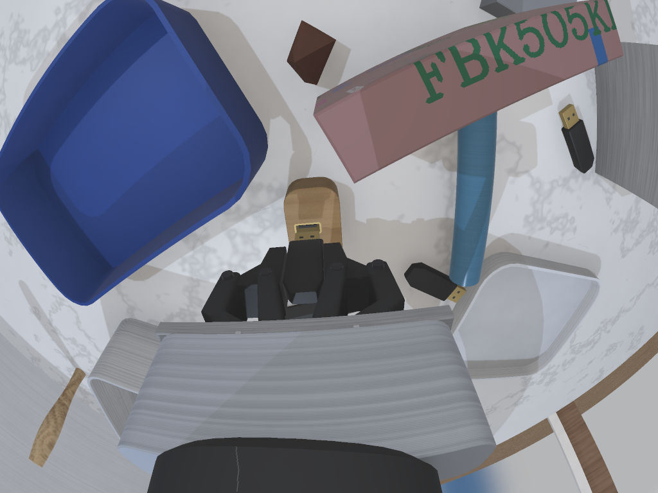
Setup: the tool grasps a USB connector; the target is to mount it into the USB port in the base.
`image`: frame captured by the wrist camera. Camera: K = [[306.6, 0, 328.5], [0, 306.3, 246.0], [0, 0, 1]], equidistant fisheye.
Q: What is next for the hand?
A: It's lined up and straight, so slide it straight in.
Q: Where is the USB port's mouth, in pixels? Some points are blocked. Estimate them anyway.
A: (308, 228)
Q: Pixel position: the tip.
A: (307, 235)
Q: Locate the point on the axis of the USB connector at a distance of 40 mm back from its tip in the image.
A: (304, 283)
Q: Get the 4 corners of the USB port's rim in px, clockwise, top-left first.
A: (295, 225), (319, 223), (320, 231), (296, 233)
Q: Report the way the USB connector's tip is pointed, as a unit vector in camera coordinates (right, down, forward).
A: [-0.03, -0.50, 0.86]
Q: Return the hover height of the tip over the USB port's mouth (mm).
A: 7.5 mm
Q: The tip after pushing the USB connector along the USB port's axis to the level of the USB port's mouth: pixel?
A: (308, 228)
